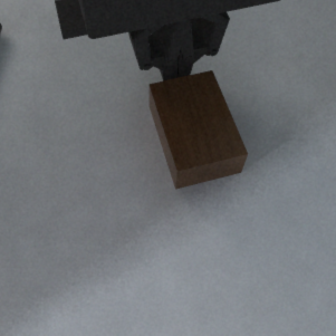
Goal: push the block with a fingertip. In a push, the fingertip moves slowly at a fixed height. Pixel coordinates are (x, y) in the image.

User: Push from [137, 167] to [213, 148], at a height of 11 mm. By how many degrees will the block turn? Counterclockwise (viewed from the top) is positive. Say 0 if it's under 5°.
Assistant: 35
